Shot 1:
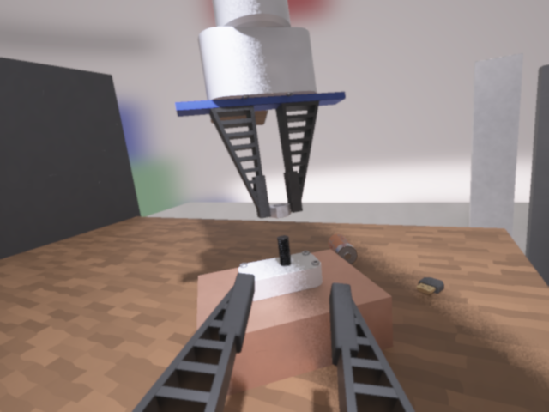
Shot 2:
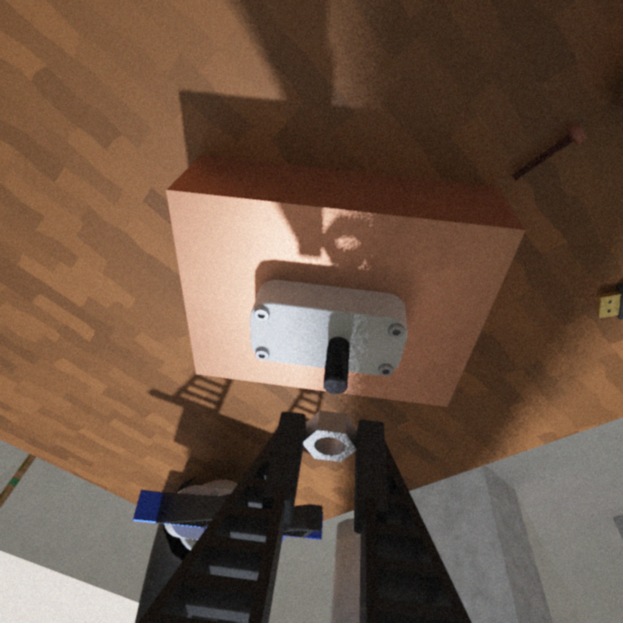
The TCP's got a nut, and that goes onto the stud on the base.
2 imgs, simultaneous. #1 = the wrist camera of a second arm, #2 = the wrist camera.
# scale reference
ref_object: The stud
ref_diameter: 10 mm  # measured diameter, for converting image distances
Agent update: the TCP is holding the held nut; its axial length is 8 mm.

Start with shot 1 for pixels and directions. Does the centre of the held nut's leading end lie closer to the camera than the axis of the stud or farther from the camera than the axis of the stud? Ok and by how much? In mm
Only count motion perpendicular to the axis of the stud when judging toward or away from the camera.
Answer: Farther, 0.1 mm
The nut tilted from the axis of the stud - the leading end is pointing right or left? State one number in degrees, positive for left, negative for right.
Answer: -1
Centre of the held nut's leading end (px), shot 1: [280, 215]
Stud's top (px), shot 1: [282, 237]
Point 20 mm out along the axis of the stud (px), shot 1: [280, 213]
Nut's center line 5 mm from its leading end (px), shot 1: [279, 209]
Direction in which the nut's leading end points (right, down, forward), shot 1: [0.11, 0.98, 0.18]
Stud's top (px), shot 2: [335, 386]
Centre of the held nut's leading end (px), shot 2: [331, 425]
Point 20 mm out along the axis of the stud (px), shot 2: [331, 430]
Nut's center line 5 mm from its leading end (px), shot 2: [330, 437]
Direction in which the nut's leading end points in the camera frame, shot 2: [0.11, -0.60, 0.79]
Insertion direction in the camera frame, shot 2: [0.11, -0.62, 0.77]
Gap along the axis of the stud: 18.3 mm
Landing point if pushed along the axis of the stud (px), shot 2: [334, 386]
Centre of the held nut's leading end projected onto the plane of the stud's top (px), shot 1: [282, 237]
